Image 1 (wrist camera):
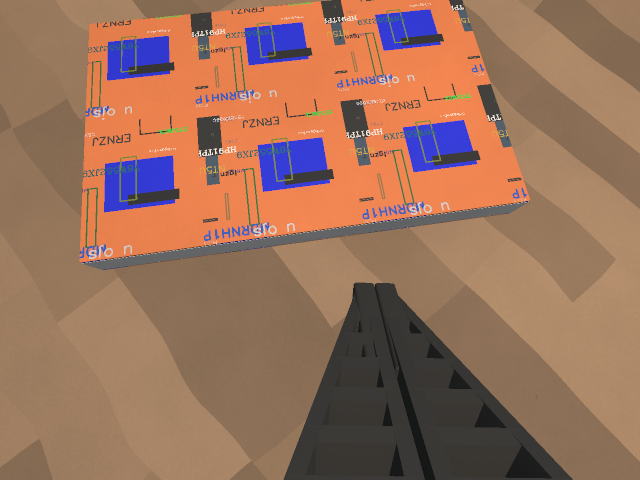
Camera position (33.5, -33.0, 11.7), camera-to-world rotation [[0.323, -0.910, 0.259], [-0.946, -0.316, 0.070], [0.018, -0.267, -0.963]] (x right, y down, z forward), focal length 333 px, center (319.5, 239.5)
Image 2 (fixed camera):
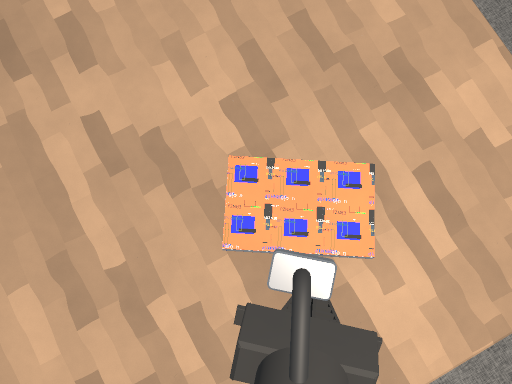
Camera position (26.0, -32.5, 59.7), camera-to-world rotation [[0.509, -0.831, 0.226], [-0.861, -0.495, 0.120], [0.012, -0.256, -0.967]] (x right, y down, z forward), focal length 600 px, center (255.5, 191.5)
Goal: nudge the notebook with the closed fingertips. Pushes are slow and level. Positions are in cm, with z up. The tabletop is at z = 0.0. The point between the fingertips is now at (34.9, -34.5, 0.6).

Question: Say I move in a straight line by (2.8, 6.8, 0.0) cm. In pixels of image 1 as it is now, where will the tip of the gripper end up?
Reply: (215, 171)

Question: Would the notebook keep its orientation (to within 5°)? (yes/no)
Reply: no
